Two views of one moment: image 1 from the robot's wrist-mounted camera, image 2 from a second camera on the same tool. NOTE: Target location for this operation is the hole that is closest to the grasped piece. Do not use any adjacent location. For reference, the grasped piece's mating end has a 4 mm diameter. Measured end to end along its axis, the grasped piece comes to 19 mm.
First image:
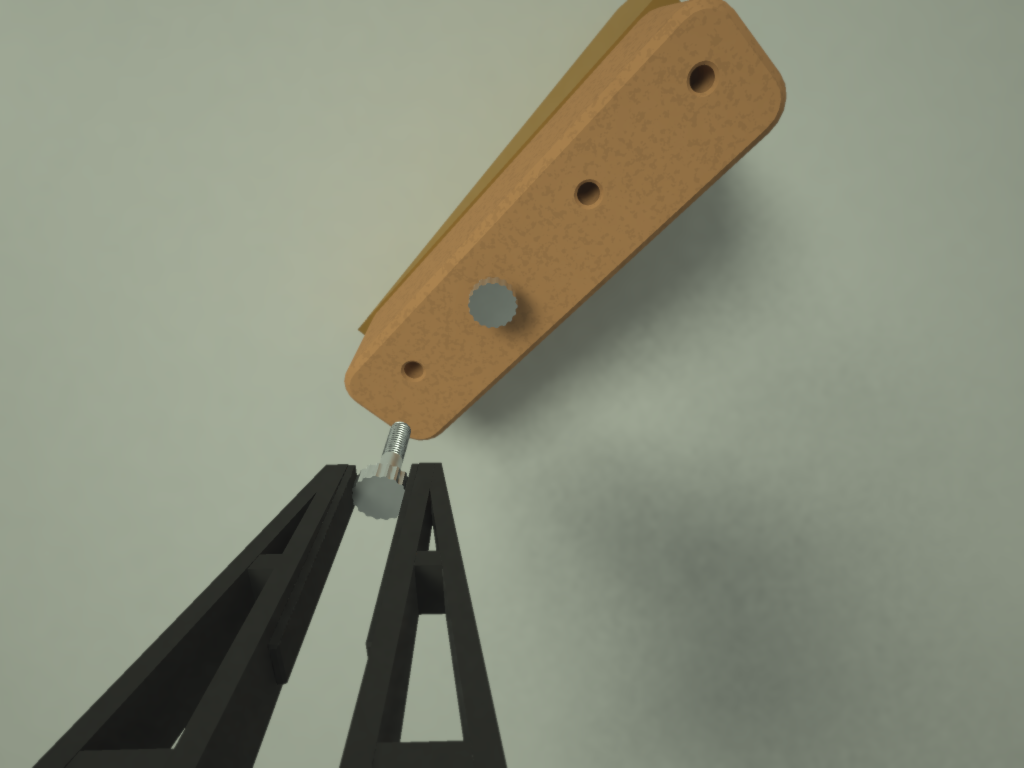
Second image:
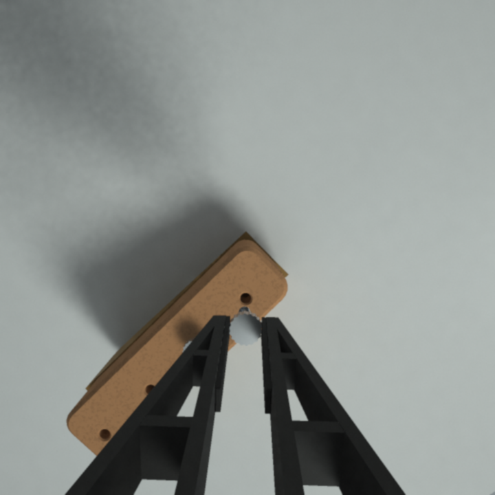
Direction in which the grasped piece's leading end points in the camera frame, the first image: [0.01, -0.51, 0.86]
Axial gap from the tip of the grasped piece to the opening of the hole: 21 mm
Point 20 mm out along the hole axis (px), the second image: (246, 312)
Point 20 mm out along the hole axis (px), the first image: (398, 423)
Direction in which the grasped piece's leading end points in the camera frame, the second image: [-0.03, -0.10, 0.99]
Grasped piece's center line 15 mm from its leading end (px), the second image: (245, 325)
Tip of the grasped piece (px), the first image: (401, 429)
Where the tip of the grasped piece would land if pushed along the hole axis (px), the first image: (416, 373)

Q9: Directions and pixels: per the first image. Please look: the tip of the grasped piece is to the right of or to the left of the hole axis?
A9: Right
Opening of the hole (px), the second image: (245, 298)
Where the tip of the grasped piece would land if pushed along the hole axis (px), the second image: (243, 297)
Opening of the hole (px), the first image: (413, 371)

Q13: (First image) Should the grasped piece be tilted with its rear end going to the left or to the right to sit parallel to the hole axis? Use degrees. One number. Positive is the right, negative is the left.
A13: 0

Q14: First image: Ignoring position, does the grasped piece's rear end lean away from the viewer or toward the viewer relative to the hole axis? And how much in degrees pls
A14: 0 deg
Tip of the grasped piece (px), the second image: (244, 311)
